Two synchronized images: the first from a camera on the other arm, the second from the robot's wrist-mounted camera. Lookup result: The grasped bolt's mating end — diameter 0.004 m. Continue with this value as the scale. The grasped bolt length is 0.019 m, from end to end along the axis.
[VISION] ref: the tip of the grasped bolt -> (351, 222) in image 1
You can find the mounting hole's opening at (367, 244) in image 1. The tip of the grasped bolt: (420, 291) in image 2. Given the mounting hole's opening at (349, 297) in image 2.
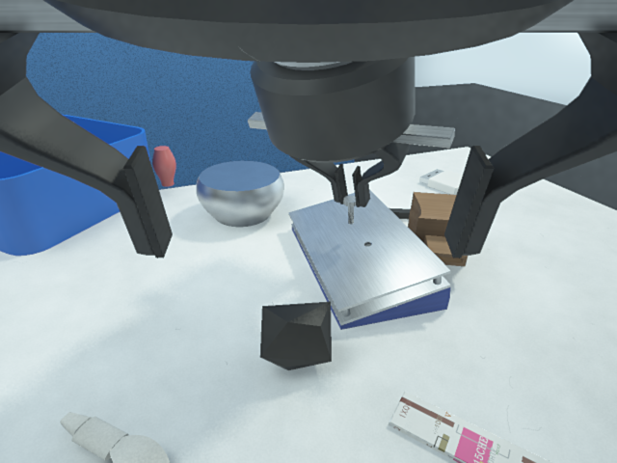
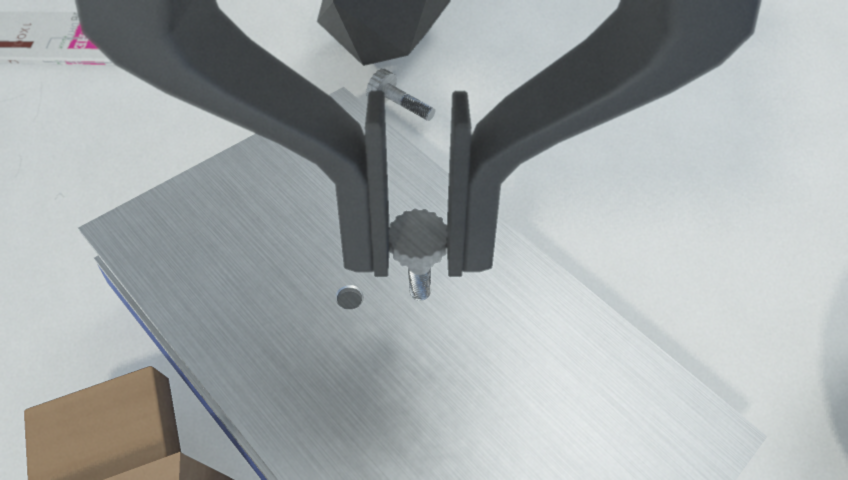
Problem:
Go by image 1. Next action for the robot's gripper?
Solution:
Tilt the grasped bolt's tail end 7° left, pivoting on its tip. Shift the grasped bolt 9.4 mm right and 10.4 mm to the near side. Then slide it straight in.
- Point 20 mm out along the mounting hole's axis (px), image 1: (364, 219)
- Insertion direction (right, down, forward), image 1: [0.18, 0.82, 0.54]
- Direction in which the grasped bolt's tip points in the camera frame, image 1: [0.06, 0.83, 0.56]
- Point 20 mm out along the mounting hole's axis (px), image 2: (350, 237)
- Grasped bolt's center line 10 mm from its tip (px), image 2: (419, 262)
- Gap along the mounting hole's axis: 11.9 mm
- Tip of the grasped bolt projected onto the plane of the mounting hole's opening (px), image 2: (414, 323)
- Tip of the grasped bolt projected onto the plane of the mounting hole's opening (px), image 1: (353, 237)

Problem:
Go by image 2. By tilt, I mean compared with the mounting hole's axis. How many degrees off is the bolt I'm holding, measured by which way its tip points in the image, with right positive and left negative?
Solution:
6°

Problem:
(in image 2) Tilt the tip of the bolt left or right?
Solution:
Left

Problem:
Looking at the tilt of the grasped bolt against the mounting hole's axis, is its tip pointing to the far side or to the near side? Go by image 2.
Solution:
Far side
